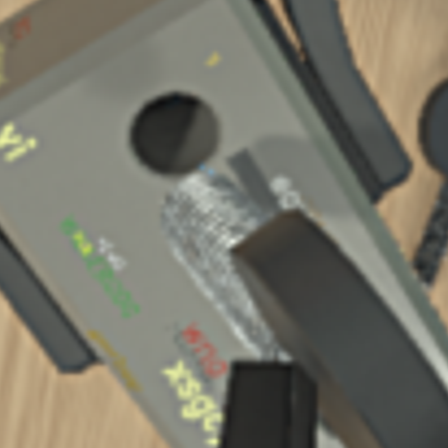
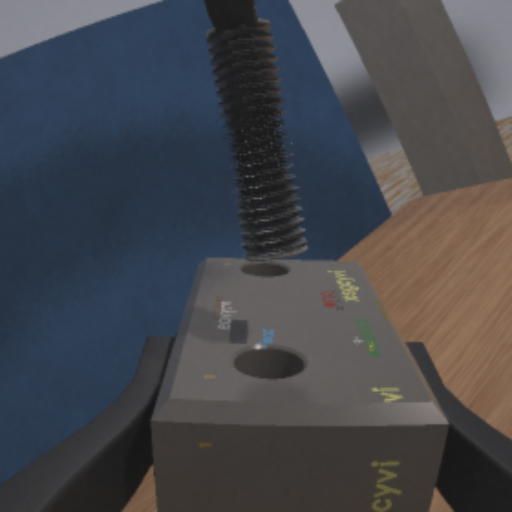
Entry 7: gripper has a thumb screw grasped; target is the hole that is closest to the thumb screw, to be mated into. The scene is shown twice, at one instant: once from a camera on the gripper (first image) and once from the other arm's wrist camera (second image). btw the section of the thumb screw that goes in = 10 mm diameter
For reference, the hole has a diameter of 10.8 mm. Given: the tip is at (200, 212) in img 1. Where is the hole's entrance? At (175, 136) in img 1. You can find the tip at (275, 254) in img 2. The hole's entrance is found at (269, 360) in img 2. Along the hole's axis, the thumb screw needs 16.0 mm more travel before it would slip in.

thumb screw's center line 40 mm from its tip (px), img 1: (356, 393)
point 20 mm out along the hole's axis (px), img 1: (194, 204)
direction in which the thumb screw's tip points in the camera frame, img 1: [-0.40, -0.37, 0.84]
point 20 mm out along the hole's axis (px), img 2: (274, 232)
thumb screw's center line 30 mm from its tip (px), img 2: (242, 52)
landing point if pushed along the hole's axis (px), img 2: (271, 352)
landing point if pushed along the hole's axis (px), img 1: (185, 157)

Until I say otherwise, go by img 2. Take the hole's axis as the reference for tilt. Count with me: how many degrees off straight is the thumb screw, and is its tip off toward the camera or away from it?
6 degrees, toward the camera.

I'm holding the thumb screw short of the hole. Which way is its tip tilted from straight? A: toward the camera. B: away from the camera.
A

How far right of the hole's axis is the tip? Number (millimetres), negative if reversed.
0.3

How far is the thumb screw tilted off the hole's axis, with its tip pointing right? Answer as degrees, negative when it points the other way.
11

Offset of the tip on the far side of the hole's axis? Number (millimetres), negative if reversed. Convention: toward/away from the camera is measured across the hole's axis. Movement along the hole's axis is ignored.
3.0

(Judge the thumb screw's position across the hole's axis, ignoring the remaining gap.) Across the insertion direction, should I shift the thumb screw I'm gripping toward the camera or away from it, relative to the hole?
I should shift it toward the camera.

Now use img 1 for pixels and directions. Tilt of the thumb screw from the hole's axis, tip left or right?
left
